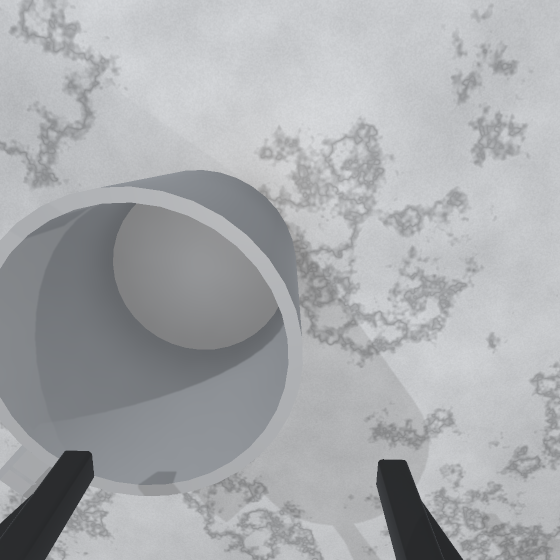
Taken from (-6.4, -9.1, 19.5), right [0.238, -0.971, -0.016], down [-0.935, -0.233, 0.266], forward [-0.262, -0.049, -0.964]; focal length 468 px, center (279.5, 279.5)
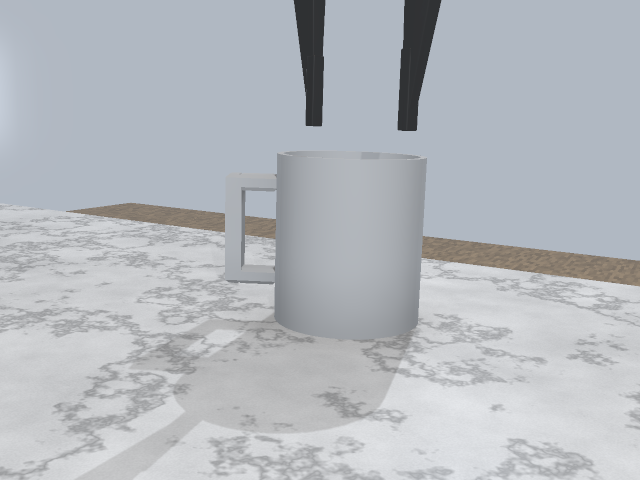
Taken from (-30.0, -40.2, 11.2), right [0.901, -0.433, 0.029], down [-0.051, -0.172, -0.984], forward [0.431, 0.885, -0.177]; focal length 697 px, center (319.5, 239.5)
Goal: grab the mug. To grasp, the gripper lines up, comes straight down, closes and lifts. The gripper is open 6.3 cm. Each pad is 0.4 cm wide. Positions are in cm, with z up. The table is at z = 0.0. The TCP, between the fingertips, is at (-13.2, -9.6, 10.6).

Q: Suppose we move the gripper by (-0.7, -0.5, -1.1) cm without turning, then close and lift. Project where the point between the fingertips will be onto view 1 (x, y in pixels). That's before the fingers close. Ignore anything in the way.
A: (252, 465)

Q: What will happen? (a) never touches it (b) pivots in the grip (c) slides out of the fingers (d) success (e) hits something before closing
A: a

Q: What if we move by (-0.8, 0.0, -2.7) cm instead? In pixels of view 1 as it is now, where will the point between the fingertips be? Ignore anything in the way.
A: (239, 429)

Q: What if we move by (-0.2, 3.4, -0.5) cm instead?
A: (90, 429)

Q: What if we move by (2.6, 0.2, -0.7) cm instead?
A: (252, 350)

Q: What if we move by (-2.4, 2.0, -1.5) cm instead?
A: (146, 492)

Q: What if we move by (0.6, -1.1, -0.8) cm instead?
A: (290, 436)

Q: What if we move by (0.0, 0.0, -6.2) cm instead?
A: (254, 352)
